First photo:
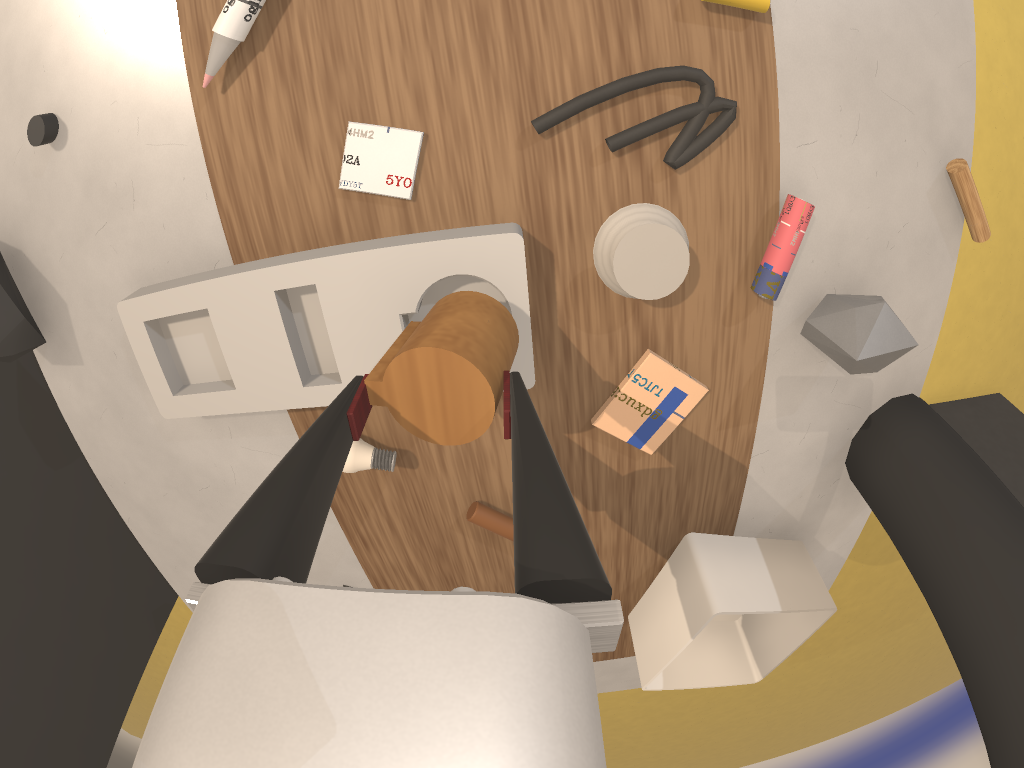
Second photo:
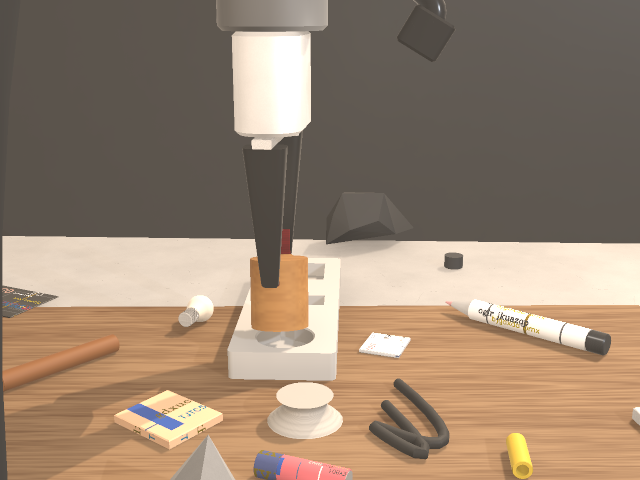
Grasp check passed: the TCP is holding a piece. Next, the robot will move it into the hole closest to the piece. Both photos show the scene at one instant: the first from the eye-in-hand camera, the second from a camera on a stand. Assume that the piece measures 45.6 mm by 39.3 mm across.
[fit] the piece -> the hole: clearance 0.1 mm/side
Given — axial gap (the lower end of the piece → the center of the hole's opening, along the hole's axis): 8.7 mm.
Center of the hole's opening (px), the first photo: (463, 320)
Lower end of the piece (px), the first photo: (471, 335)
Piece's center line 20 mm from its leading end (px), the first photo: (458, 359)
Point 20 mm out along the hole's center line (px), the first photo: (459, 341)
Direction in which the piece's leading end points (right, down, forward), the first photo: [0.18, -0.53, 0.83]
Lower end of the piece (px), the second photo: (280, 326)
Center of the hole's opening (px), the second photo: (285, 335)
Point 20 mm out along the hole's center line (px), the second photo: (284, 308)
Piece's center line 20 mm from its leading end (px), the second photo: (279, 297)
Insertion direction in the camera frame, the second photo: [0.00, 0.96, 0.28]
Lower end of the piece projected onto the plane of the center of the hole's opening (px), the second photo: (280, 337)
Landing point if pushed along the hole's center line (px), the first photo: (472, 326)
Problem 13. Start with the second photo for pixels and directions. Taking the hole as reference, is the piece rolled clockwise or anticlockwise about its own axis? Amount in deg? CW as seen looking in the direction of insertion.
4 degrees clockwise
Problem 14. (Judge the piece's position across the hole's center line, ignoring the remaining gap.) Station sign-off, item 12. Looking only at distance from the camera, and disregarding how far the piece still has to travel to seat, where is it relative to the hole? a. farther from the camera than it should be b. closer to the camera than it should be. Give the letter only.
b
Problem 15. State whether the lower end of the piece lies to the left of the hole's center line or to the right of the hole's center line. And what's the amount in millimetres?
3.4 mm left
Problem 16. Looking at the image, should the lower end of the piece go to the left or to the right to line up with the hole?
Right
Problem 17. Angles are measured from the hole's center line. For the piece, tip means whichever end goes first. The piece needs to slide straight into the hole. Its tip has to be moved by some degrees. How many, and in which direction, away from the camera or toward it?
11 degrees, away from the camera.
